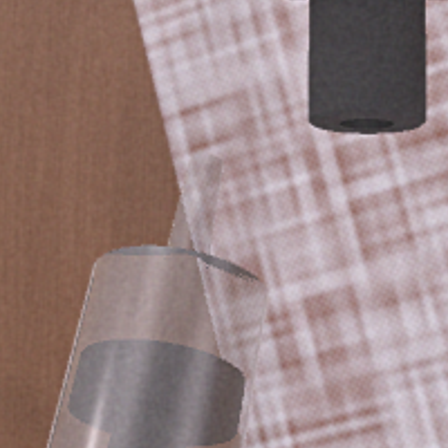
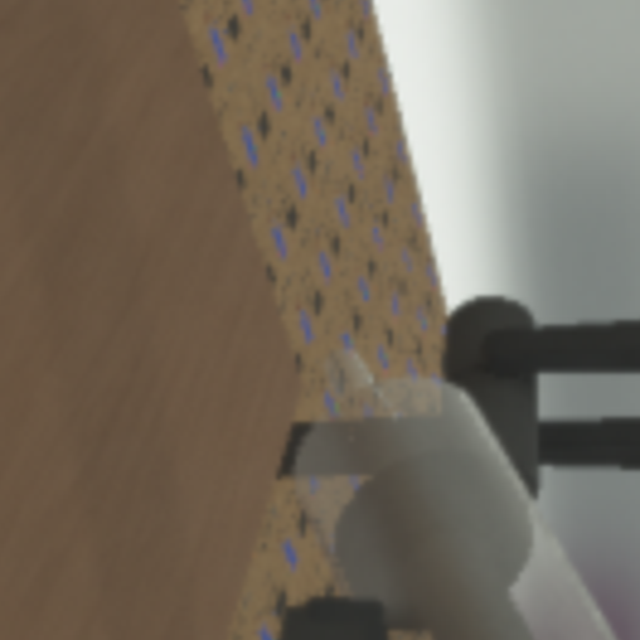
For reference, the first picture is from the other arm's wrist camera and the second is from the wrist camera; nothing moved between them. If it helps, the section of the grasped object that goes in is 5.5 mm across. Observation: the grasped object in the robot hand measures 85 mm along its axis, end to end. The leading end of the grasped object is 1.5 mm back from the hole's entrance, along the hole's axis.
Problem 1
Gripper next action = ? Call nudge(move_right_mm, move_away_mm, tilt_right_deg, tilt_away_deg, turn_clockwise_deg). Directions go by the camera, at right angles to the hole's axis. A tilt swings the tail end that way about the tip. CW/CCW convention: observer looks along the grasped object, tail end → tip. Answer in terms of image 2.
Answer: nudge(19.1, 21.3, -22, 5, 0)
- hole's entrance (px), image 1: (366,123)
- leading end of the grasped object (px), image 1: (206,162)
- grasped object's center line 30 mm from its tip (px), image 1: (161,381)
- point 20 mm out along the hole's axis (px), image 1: (365,302)
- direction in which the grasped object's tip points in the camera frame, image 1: [0.10, -0.85, 0.52]
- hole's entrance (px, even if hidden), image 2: (487,491)
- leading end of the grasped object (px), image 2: (341,363)
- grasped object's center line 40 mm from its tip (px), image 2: (462,600)
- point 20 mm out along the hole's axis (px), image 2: (483,613)
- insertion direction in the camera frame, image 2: [0.12, -0.69, 0.71]
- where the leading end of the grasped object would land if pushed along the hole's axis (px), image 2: (342,355)
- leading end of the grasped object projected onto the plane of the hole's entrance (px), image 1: (207,150)
